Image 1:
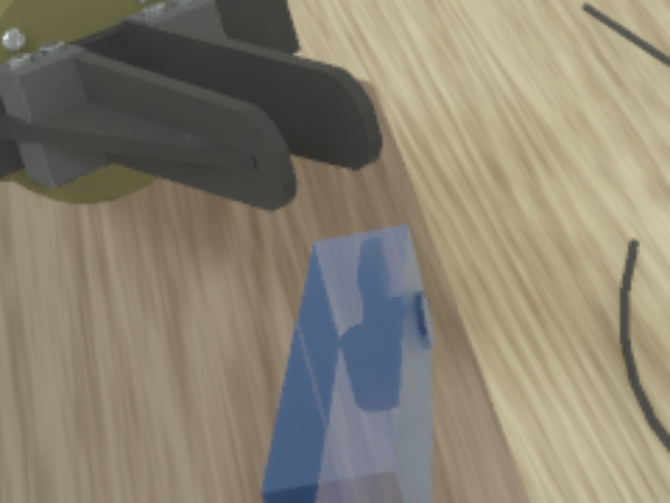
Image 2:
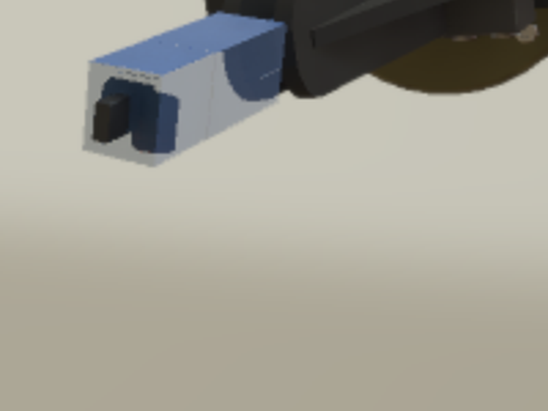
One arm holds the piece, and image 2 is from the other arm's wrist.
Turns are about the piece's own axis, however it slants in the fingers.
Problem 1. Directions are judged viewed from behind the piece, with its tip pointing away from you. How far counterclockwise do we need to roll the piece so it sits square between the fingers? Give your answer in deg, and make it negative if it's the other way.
-14
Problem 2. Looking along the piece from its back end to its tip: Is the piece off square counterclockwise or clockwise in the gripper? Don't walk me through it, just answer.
Counterclockwise
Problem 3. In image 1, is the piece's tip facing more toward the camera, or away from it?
Away
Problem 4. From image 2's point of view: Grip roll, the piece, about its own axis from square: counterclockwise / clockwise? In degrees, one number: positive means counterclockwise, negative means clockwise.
-14
